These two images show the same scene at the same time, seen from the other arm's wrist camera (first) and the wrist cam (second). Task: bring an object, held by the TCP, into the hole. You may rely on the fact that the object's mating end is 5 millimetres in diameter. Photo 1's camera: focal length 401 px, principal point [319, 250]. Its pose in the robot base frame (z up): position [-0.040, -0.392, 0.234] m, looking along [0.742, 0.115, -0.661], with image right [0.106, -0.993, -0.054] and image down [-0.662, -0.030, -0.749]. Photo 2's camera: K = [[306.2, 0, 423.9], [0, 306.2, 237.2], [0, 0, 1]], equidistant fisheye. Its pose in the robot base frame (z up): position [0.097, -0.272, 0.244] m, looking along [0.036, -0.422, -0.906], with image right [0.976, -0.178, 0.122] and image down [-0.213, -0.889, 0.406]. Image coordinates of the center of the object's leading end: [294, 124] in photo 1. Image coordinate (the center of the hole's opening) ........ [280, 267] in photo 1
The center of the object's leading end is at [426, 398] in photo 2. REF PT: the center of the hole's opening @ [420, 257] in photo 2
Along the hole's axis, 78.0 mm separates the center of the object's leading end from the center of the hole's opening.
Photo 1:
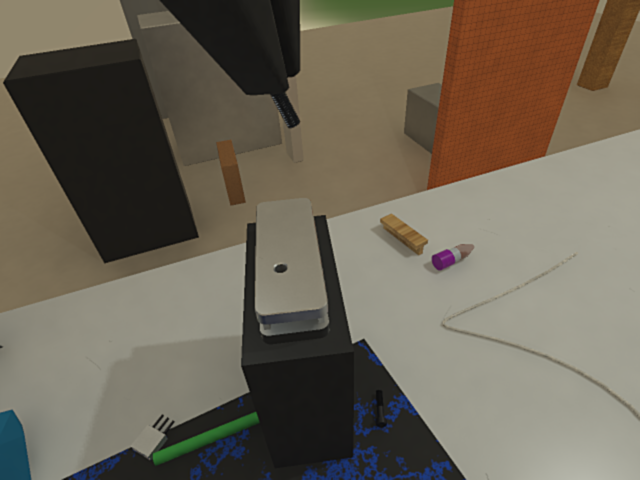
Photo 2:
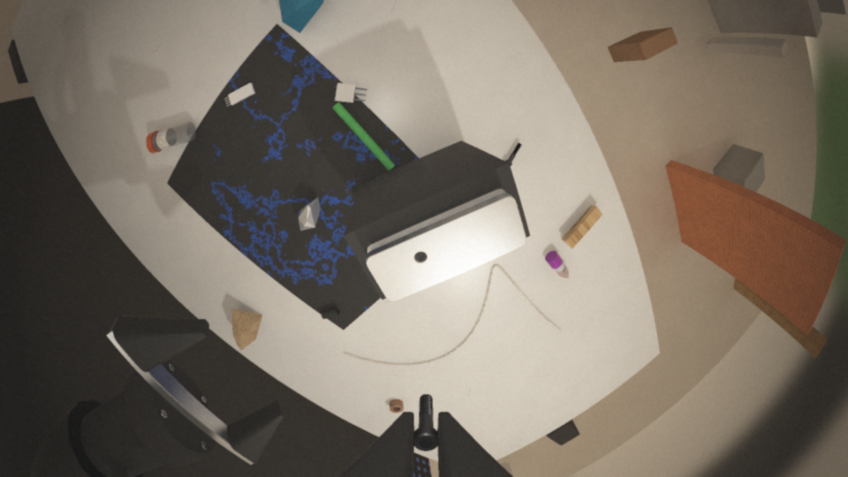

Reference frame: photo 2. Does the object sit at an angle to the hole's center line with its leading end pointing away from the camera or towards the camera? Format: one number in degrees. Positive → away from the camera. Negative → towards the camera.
21
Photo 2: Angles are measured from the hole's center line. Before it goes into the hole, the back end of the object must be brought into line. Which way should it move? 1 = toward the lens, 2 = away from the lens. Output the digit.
2
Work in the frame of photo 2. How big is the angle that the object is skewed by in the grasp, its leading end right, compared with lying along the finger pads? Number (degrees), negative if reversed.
0
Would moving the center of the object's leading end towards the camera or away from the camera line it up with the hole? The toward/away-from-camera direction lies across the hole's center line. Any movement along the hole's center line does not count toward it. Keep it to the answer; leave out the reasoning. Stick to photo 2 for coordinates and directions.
Towards
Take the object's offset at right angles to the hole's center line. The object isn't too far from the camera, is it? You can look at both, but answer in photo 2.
Yes, it is.
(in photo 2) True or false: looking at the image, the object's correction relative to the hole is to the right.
True
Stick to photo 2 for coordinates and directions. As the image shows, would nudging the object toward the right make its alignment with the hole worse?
No
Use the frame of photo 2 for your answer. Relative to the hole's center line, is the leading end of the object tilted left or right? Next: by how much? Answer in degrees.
Right, 4°
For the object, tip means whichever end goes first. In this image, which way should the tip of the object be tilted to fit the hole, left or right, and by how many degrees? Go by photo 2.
Left, 4 degrees
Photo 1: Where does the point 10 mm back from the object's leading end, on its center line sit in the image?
[280, 98]
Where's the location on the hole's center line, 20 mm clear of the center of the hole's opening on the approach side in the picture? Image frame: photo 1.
[275, 236]
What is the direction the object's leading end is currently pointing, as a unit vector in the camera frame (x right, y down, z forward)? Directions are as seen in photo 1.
[0.42, 0.67, 0.61]
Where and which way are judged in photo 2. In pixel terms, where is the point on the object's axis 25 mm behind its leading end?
[425, 443]
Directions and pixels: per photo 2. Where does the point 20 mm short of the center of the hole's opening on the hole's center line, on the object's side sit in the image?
[425, 276]
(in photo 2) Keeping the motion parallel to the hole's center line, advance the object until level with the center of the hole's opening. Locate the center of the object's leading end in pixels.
[408, 285]
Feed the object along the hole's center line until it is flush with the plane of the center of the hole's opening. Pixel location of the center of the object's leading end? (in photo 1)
[310, 283]
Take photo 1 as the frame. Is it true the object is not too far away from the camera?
Yes
